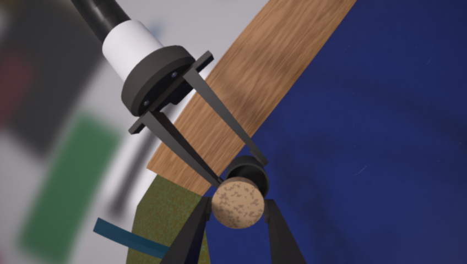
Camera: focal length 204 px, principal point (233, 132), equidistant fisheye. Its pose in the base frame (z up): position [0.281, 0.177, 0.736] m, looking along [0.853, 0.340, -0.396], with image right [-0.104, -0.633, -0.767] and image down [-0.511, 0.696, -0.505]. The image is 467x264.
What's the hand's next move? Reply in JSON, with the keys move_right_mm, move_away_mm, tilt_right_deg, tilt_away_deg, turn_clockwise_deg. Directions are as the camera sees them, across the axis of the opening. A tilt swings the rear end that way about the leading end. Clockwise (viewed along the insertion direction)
{"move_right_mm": 6.6, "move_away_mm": -5.0, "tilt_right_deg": 0, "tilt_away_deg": 0, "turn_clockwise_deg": 0}
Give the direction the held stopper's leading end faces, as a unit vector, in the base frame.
[0.87, 0.28, -0.40]
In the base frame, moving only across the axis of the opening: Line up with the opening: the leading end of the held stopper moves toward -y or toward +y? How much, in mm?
-y, 7.8 mm
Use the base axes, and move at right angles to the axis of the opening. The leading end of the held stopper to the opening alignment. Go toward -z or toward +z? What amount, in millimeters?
-z, 2.2 mm
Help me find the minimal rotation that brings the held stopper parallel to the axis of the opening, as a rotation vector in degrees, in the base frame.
[0, 0, 0]
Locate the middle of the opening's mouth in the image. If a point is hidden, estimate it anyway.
(246, 185)
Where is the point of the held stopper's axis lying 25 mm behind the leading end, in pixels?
(237, 203)
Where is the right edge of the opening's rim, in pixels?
(267, 184)
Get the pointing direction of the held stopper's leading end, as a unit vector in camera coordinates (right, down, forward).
[0.04, -0.05, 1.00]
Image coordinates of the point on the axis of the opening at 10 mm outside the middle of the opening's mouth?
(246, 189)
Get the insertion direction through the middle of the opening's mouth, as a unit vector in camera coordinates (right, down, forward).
[0.04, -0.05, 1.00]
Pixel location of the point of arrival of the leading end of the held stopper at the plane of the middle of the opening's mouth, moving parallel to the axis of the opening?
(238, 191)
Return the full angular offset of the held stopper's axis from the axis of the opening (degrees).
0 deg
